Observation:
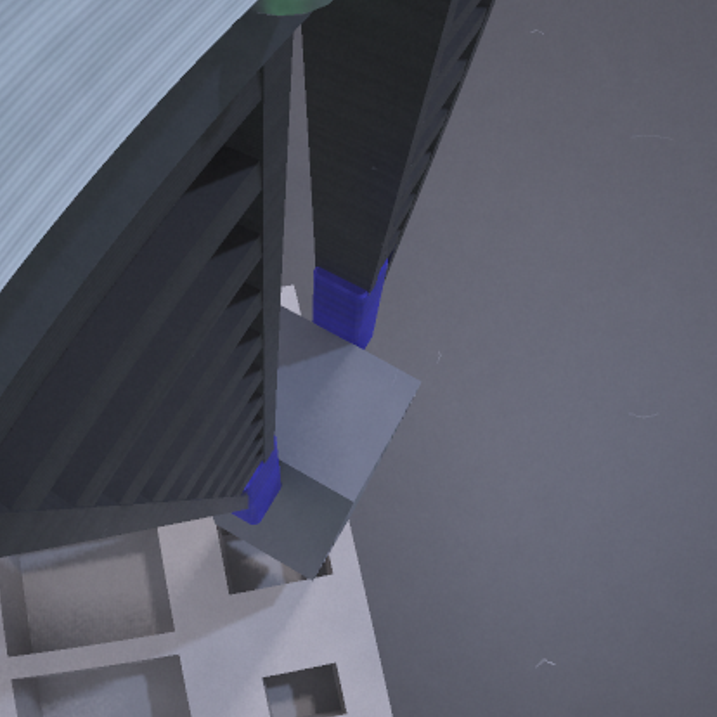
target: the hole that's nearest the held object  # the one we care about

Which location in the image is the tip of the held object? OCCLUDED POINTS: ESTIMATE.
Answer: (284, 518)
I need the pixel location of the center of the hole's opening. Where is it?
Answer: (273, 548)
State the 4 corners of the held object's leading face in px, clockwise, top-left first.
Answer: (256, 457), (352, 512), (312, 581), (214, 523)
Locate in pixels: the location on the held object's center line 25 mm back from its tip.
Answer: (286, 500)
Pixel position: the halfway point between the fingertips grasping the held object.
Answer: (296, 414)
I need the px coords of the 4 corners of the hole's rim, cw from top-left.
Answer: (215, 522), (317, 502), (333, 574), (229, 594)
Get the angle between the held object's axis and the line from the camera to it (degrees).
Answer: 12
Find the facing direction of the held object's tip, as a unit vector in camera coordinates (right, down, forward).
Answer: [-0.03, 0.33, 0.94]
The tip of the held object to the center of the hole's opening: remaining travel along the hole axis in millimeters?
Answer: Unclear when looking along the axis: about 17 to 43 mm. A look from the side would settle it.
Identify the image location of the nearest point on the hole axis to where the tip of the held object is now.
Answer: (272, 538)
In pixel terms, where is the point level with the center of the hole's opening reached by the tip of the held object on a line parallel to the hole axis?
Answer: (284, 530)
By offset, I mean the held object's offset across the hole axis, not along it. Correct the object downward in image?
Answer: Yes
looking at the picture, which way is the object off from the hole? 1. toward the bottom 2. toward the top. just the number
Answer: 2
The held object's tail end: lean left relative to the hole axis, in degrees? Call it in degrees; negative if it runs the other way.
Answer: -2
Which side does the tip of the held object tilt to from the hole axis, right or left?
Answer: Left
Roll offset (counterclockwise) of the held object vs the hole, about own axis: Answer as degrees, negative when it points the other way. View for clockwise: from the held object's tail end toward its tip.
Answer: -42
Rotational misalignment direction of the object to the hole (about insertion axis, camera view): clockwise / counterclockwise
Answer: clockwise
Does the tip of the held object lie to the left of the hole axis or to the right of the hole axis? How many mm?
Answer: 4 mm right
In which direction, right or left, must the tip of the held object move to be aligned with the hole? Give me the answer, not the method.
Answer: Left
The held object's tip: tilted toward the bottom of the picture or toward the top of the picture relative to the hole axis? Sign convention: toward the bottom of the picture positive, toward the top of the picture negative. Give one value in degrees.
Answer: 1
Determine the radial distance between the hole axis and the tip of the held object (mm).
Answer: 7
